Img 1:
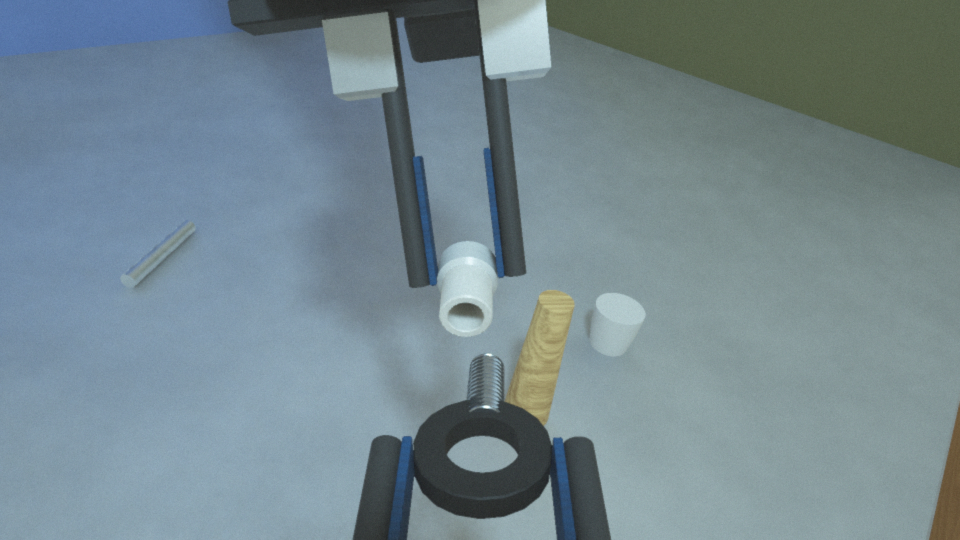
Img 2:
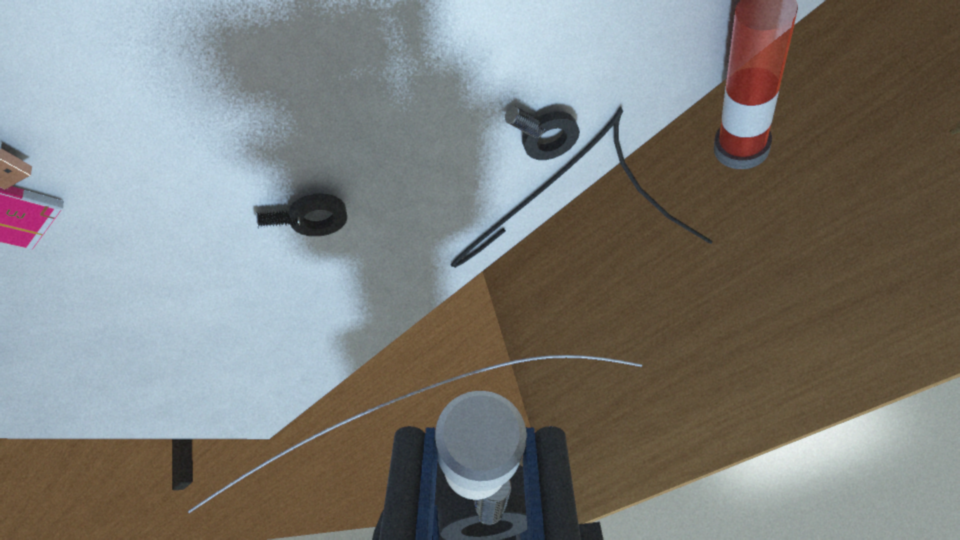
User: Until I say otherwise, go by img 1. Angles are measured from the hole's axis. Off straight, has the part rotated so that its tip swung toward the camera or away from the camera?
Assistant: Away from the camera
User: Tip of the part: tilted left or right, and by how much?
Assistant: Right by 2.1°
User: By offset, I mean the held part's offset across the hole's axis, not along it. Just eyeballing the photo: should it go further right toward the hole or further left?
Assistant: It should go further left.
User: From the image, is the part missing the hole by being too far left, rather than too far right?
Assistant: No
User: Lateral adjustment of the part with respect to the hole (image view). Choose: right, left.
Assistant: Left
